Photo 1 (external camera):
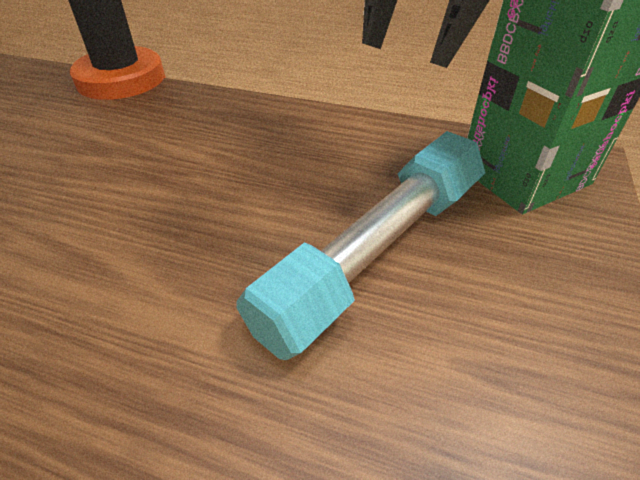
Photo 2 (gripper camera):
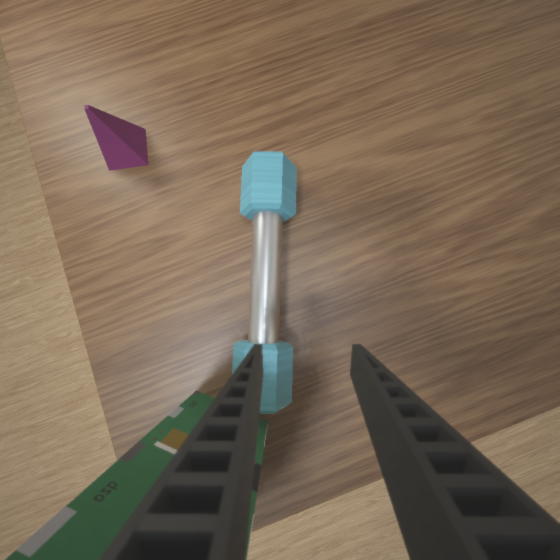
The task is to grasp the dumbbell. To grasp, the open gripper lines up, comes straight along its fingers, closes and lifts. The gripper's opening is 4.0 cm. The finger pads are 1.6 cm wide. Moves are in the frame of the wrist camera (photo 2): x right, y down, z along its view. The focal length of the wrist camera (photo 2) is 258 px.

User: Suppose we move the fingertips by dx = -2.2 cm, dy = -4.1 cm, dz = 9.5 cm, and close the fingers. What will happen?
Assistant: It's held firmly, and lifts cleanly.

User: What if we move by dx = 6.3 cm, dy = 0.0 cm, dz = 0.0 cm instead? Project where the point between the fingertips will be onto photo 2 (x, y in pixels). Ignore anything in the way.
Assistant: (444, 359)

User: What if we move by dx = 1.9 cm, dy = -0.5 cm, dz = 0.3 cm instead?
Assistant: (346, 346)
